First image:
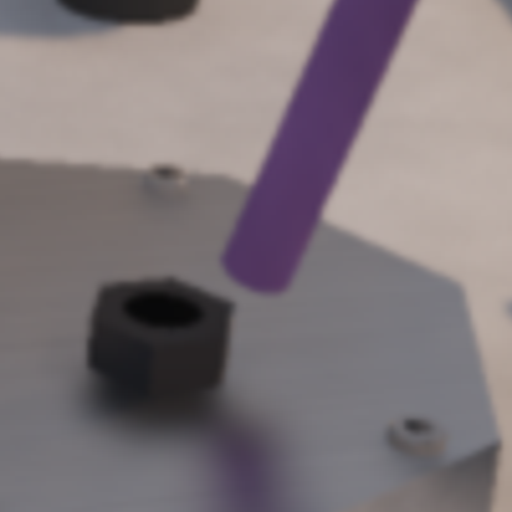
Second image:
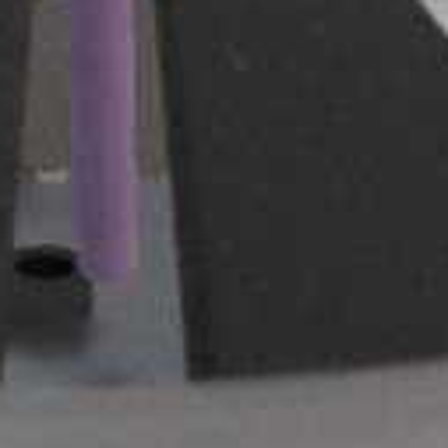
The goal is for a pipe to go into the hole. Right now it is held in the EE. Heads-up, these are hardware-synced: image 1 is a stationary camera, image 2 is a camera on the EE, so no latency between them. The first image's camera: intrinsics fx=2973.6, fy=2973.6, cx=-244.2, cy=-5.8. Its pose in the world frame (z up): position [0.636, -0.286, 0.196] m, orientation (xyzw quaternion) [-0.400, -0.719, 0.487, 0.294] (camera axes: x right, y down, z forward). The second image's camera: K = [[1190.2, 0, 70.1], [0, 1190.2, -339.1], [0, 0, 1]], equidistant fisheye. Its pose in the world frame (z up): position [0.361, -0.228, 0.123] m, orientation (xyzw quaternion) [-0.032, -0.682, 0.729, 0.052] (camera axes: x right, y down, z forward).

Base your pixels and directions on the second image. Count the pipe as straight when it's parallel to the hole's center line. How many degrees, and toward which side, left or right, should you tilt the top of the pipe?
3.1 degrees, right

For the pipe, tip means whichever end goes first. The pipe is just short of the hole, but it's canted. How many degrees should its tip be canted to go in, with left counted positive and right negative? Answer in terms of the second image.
+3.1°

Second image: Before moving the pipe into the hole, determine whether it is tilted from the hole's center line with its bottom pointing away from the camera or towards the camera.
away

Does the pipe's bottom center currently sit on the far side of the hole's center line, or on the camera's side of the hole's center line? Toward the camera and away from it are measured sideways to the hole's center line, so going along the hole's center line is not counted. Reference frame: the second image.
camera's side

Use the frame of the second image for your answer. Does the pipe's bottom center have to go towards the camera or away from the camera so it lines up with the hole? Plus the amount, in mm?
6.7 mm away
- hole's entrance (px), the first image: [162, 310]
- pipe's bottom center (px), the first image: [256, 269]
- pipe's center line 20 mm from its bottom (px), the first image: [314, 137]
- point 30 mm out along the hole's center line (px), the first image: [184, 70]
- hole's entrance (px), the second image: [45, 266]
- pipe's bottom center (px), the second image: [106, 263]
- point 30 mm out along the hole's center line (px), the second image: [49, 85]
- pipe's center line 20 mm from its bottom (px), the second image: [103, 160]
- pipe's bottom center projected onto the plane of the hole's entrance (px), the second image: [105, 286]
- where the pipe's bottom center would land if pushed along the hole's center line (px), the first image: [252, 301]

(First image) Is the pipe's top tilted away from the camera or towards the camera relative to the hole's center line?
towards
